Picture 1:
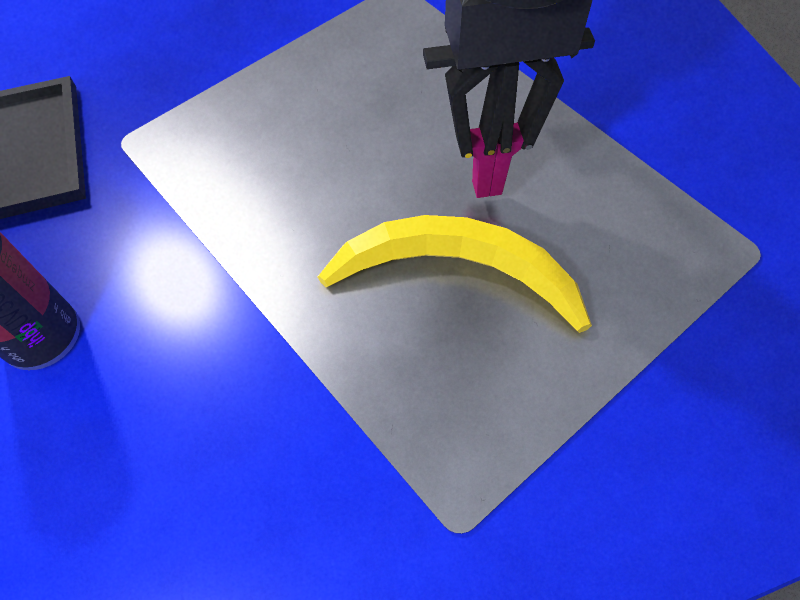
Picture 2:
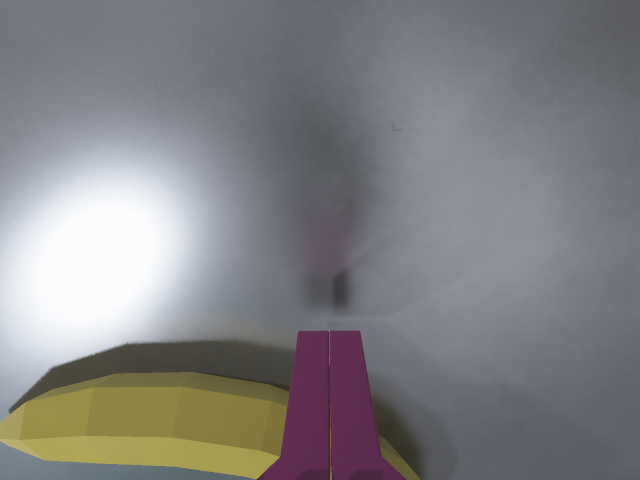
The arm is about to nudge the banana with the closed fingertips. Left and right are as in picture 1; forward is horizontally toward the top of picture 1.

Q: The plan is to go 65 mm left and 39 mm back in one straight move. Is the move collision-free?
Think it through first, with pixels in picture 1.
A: Path of the gripper's tip: [487, 187] to [398, 233]
Height above the table: 15 mm to 15 mm
After 34 mm, a finger hits the banana at [437, 218].
Answer: No
